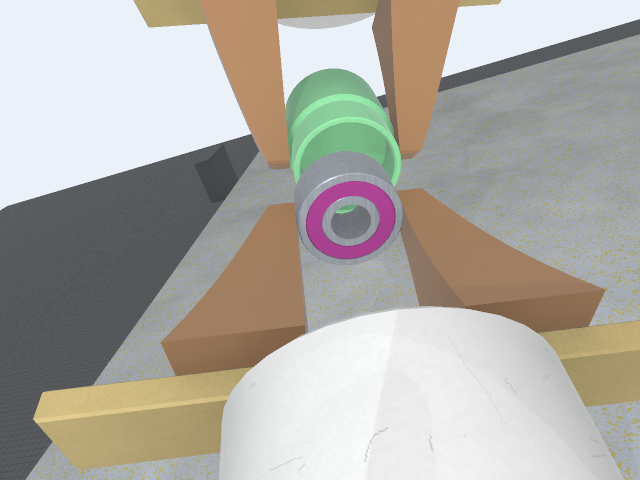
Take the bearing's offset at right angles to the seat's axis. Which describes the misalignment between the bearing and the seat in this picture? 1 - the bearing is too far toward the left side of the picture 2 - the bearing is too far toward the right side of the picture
1

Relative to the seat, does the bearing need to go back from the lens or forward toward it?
Forward toward the lens, 1 mm.

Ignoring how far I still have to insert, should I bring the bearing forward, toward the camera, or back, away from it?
I should bring it forward.

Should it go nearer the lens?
Yes
